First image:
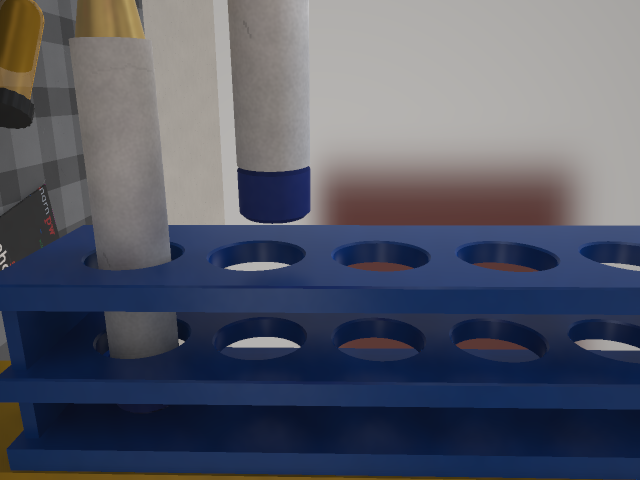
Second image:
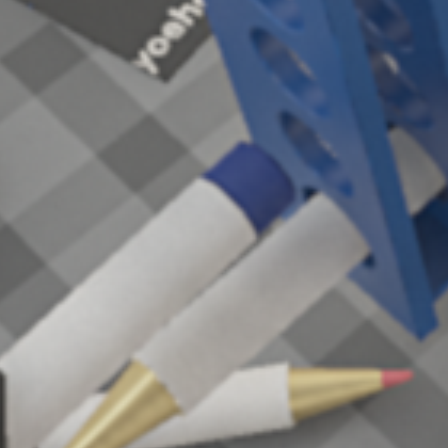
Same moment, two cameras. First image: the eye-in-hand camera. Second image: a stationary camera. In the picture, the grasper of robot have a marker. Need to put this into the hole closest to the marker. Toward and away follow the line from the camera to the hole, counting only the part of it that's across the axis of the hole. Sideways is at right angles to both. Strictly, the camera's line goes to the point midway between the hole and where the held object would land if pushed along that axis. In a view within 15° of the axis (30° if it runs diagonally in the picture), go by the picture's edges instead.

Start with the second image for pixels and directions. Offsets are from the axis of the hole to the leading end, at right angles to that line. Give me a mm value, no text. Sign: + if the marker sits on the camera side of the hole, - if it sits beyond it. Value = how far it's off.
2.8
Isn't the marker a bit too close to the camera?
Yes
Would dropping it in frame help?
Yes
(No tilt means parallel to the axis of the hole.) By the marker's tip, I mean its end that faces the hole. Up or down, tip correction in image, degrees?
Down 3°
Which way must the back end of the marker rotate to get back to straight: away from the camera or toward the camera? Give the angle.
Away from the camera, 2°
